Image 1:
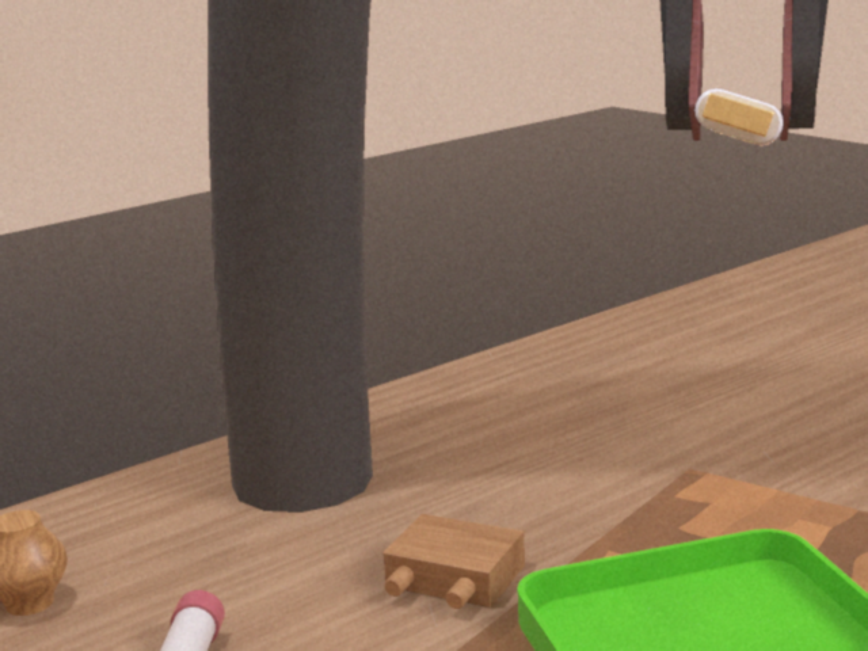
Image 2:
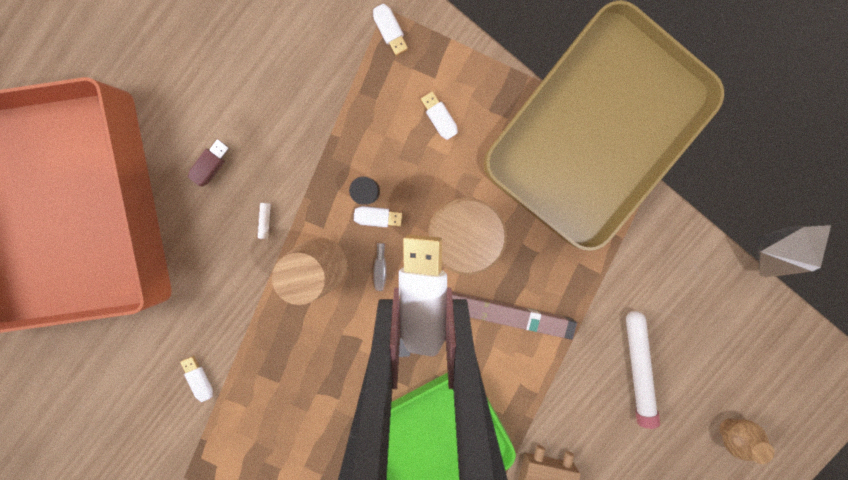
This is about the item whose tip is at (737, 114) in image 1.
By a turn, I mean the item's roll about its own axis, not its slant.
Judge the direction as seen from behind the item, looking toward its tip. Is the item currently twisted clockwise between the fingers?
No
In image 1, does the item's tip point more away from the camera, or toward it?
Toward
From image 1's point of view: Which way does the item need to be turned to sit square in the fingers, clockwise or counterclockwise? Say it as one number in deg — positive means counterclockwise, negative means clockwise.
18
